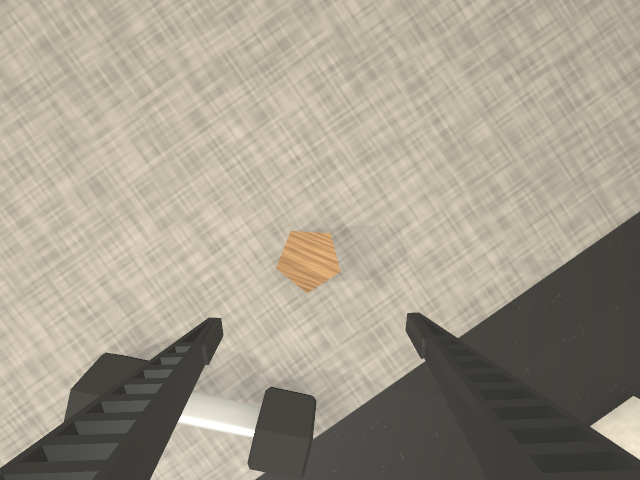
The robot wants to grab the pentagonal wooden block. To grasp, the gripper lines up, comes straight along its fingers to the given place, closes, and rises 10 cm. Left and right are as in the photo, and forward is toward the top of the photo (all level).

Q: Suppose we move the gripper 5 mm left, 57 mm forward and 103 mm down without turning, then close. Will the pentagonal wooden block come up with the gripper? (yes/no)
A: no

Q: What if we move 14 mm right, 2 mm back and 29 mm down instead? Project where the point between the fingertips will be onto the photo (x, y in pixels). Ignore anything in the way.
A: [337, 310]

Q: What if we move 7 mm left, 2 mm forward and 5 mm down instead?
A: [301, 316]

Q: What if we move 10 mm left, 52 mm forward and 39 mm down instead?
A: [298, 224]

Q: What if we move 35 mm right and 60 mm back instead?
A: [382, 440]

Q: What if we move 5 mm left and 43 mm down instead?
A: [306, 301]

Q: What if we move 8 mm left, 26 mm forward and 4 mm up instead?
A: [298, 272]

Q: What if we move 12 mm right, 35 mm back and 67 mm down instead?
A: [330, 338]

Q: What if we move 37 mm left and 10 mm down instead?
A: [245, 318]
